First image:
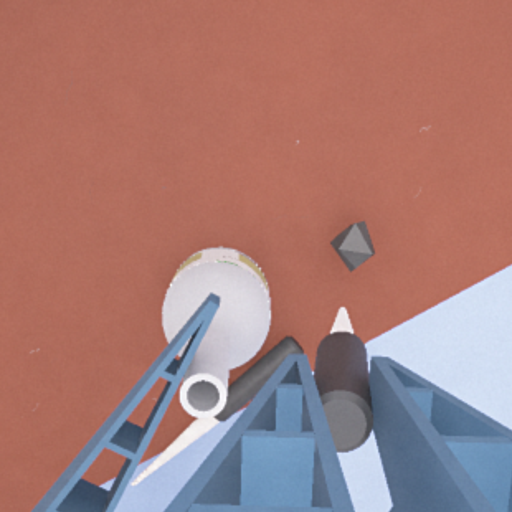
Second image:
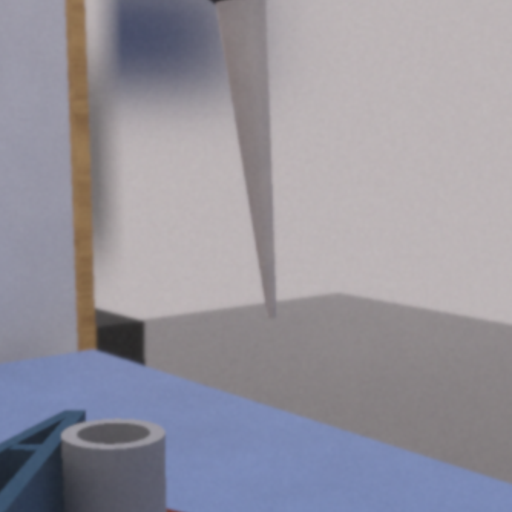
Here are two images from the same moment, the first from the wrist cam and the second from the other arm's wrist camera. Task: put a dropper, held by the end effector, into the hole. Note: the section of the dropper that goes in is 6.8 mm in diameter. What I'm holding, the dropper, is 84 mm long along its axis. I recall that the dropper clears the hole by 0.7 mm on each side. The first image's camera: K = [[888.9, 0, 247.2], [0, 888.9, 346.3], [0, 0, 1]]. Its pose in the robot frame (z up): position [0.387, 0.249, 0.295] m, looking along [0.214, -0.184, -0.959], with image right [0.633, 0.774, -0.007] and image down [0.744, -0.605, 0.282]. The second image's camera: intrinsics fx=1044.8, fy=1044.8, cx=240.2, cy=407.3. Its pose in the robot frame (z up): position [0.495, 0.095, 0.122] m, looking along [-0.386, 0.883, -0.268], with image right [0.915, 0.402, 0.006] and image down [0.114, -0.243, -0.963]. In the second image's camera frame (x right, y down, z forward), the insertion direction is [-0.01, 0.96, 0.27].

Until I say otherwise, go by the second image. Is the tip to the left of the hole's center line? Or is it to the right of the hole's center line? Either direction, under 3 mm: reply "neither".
right
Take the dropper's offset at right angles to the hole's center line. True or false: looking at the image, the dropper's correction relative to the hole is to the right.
False
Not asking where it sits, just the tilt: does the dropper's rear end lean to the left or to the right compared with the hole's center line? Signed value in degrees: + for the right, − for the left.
-6
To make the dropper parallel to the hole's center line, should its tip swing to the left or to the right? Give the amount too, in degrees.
6° left
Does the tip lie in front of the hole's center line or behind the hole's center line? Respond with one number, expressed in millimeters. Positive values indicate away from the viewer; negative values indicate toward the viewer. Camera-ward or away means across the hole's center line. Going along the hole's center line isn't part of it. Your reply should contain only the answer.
35
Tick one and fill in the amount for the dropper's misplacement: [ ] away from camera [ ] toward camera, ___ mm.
Away from camera, 35 mm
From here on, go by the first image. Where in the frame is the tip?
(342, 309)
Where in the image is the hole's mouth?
(203, 396)
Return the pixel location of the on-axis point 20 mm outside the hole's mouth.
(198, 425)
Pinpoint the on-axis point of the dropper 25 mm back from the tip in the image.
(342, 333)
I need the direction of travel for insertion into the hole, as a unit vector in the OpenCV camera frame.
[0.01, -0.28, 0.96]
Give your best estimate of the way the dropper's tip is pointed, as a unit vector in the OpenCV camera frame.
[0.11, -0.23, 0.97]
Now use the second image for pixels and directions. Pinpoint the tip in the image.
(272, 317)
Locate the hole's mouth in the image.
(113, 433)
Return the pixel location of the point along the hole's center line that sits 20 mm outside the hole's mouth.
(108, 254)
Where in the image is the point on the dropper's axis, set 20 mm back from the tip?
(258, 176)
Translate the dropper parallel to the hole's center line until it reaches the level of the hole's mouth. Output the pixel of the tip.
(271, 361)
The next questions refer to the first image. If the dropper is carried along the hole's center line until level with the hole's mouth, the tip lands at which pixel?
(340, 303)
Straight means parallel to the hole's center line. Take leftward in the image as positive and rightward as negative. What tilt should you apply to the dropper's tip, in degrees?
6°
